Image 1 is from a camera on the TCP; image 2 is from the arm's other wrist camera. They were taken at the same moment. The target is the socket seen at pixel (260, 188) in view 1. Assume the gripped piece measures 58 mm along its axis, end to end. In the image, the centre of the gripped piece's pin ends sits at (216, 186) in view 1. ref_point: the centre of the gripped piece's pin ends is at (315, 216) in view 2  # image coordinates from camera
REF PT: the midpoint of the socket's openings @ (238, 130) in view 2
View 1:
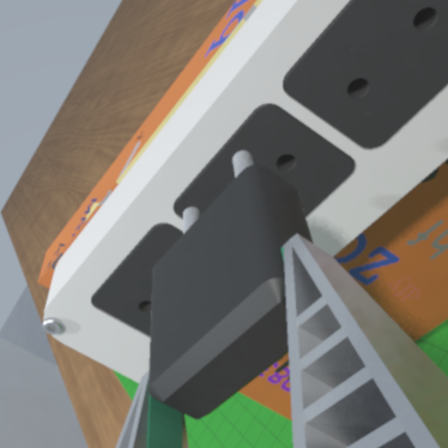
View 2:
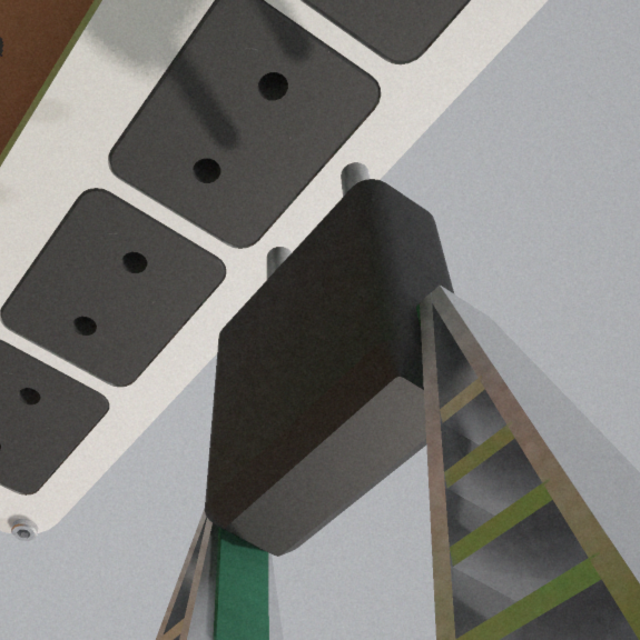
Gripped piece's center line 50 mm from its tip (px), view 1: (231, 333)
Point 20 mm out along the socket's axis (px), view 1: (269, 232)
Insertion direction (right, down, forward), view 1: [0.11, -0.61, 0.79]
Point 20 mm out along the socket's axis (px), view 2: (235, 187)
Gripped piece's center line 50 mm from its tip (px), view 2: (329, 426)
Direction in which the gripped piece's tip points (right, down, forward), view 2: [0.12, -0.60, 0.79]
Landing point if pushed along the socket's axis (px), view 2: (312, 175)
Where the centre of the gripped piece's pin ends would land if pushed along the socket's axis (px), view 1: (213, 159)

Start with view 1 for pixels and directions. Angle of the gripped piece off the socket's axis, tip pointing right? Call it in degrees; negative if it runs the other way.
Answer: 0

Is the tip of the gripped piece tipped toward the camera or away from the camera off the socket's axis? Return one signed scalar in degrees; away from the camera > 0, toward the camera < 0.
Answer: -1

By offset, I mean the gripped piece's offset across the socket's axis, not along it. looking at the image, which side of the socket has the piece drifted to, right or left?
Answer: left

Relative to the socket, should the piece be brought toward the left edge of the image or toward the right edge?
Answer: It should be brought toward the right edge.

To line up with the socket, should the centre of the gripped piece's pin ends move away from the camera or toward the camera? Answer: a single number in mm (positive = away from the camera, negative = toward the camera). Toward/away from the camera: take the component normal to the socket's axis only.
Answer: 11.1

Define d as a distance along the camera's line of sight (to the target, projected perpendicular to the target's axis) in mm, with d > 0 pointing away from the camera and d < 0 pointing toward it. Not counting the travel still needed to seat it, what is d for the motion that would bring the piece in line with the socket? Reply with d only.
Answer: 11.1
